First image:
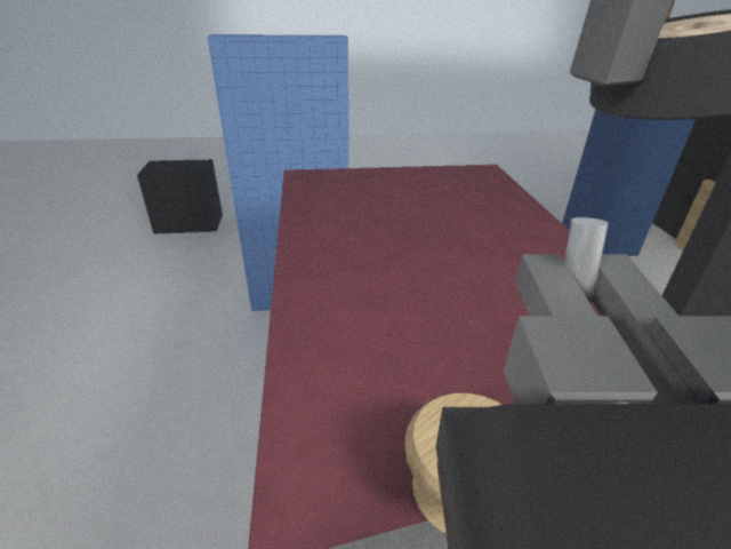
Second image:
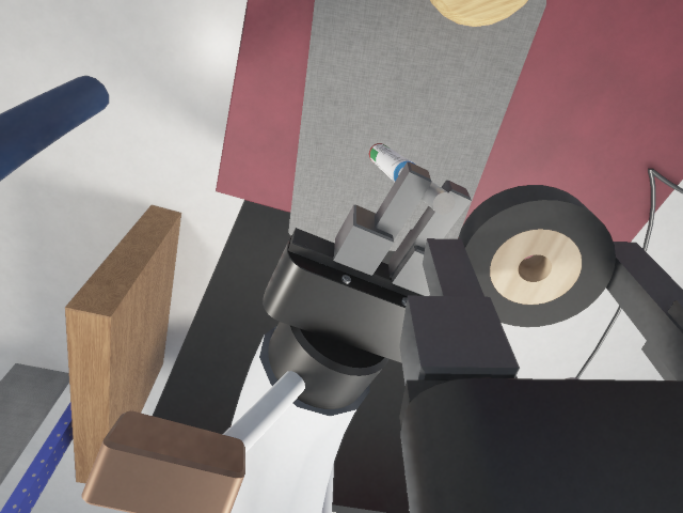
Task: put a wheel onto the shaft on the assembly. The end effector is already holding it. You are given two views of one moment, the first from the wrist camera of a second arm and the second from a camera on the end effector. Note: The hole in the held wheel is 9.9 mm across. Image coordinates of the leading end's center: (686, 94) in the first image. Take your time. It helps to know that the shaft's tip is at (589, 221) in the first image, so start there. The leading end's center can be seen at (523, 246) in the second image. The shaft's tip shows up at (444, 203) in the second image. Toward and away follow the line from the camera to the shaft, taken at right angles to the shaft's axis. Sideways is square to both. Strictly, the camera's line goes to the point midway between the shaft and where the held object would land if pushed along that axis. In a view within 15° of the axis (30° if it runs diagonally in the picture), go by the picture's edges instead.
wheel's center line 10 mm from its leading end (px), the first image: (694, 52)
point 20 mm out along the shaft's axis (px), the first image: (602, 149)
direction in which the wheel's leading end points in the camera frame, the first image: [0.19, 0.83, 0.52]
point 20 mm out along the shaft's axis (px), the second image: (461, 217)
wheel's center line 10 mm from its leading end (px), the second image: (530, 259)
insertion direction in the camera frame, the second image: [-0.09, -0.37, 0.93]
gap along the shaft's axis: 34 mm
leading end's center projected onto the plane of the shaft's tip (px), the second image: (483, 219)
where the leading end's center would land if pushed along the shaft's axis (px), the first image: (656, 221)
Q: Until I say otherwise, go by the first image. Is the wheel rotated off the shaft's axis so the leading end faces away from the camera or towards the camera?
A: away
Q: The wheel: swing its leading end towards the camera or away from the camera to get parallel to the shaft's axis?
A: towards
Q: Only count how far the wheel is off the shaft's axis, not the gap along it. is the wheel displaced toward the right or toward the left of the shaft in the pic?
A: toward the right
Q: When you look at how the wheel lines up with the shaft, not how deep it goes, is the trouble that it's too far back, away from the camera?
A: Yes
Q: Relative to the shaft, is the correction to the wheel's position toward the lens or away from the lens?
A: Toward the lens
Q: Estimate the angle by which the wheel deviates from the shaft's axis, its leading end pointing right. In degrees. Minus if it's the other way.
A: 4
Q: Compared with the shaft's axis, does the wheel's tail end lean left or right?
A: left
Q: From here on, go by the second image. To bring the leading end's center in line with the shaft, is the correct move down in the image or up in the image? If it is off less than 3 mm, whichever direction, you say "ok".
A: up
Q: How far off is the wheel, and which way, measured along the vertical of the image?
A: 7 mm toward the bottom
